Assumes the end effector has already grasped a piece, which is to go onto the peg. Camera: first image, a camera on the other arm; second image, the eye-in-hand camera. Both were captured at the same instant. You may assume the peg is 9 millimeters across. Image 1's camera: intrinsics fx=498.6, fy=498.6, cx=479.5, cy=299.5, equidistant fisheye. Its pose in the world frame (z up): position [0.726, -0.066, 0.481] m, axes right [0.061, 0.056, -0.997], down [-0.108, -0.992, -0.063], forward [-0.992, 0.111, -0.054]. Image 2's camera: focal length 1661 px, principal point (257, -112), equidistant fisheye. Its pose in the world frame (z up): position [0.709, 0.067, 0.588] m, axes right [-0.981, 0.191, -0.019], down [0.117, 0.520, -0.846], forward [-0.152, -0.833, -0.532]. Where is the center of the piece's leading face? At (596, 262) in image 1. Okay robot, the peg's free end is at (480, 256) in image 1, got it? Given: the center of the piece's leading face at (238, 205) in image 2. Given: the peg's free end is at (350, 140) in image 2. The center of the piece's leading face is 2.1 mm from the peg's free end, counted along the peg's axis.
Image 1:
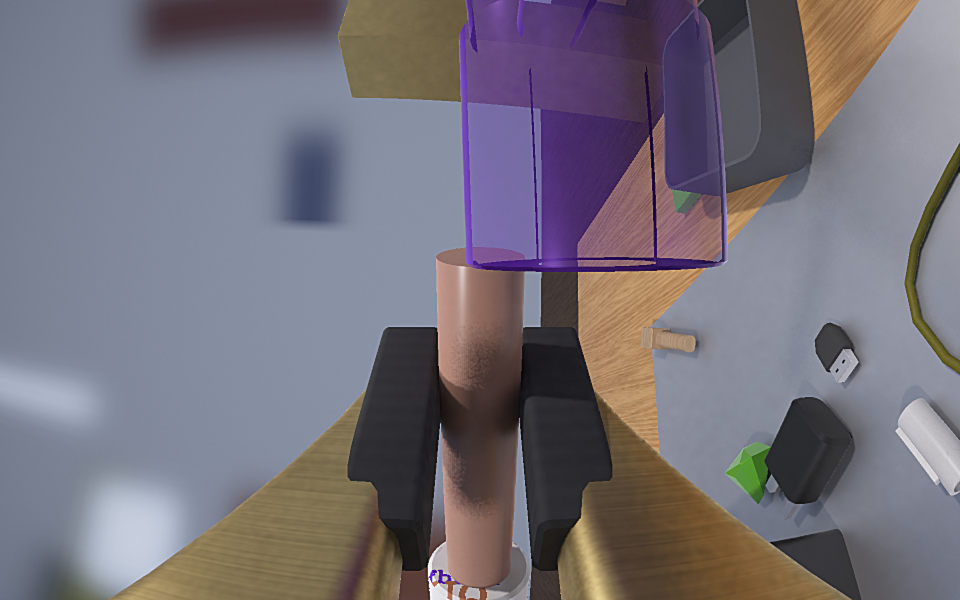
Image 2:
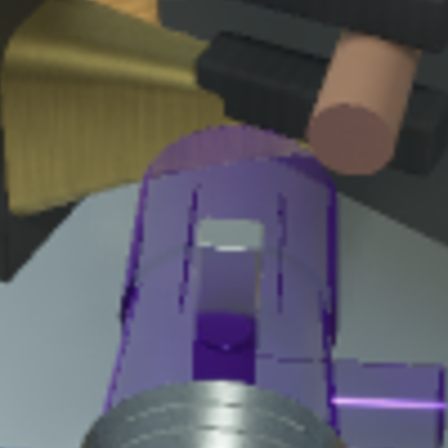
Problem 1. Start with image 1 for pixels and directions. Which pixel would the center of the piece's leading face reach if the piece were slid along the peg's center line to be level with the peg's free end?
(595, 288)
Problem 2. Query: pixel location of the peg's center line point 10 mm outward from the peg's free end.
(481, 156)
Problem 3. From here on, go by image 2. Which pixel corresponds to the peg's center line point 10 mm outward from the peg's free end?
(331, 201)
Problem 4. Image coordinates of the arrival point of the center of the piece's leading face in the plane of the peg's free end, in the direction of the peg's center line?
(243, 193)
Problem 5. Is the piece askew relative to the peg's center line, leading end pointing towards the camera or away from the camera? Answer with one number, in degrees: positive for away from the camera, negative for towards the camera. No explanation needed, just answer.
4.6
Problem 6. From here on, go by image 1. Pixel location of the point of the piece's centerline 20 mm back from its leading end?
(584, 25)
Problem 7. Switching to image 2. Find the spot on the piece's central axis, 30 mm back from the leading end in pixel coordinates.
(221, 406)
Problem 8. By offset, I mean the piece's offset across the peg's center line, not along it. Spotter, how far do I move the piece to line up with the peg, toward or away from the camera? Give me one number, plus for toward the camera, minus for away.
+11 mm
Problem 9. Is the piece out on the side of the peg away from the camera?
Yes
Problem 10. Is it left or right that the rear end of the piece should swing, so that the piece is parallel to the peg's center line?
left
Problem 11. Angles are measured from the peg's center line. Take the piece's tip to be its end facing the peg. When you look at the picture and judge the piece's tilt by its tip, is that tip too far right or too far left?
The tip is too far left.
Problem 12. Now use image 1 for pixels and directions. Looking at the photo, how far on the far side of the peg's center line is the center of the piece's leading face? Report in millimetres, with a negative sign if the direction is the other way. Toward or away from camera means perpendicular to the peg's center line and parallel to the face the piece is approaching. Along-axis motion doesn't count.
-10
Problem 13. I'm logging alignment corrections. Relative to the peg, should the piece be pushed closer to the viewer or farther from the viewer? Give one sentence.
It should be pushed farther from the viewer.
